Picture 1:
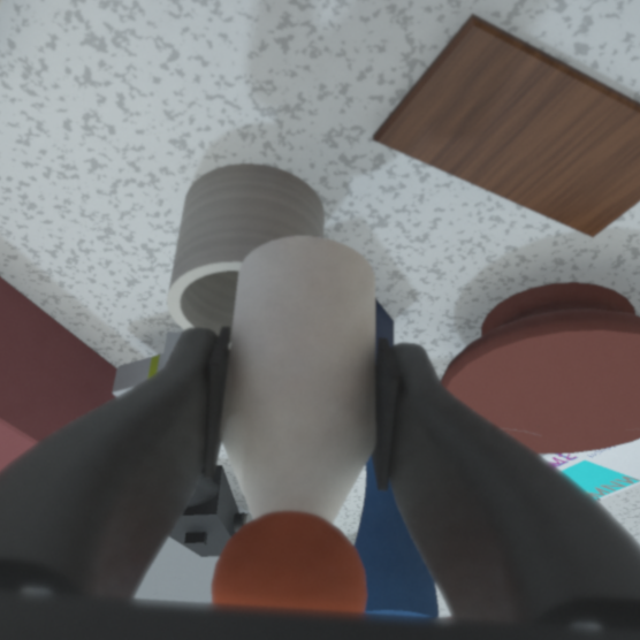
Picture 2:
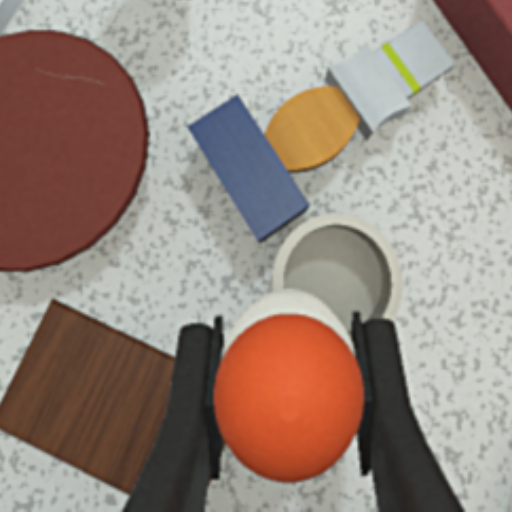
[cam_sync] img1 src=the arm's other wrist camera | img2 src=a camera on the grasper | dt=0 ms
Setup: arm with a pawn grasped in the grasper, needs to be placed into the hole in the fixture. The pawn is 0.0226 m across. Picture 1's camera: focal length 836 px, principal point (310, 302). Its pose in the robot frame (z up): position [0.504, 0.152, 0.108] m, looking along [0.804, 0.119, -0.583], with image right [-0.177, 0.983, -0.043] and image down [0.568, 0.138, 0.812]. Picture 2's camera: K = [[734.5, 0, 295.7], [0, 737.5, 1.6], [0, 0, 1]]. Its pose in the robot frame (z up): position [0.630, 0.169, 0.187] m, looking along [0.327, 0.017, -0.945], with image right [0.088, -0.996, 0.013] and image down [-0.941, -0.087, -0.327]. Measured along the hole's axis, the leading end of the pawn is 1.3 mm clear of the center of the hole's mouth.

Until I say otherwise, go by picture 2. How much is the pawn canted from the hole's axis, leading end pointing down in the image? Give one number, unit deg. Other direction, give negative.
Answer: 0
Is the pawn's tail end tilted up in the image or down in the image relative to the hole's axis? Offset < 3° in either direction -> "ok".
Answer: ok
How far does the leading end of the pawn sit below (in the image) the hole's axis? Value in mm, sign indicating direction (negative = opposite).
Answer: 12.7
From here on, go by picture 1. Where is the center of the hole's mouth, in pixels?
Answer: (243, 309)
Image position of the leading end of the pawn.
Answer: (307, 278)
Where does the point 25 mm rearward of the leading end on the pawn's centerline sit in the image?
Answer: (299, 412)
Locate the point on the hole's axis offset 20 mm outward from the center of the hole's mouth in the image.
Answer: (232, 409)
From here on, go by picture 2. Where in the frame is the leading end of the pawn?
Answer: (288, 349)
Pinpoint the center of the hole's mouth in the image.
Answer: (337, 281)
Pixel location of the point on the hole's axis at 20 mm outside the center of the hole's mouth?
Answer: (344, 284)
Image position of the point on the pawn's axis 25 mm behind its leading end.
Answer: (288, 366)
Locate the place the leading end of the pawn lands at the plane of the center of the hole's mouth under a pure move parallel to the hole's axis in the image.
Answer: (288, 348)
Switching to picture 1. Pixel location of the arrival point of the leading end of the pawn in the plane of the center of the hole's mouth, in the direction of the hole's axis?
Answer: (307, 271)
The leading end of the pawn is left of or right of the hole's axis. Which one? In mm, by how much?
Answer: Right, 10.4 mm
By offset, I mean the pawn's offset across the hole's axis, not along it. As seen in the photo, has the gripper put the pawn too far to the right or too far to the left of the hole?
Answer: It has put it too far to the right.
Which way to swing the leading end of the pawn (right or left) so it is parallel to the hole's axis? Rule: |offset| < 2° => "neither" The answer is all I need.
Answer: neither
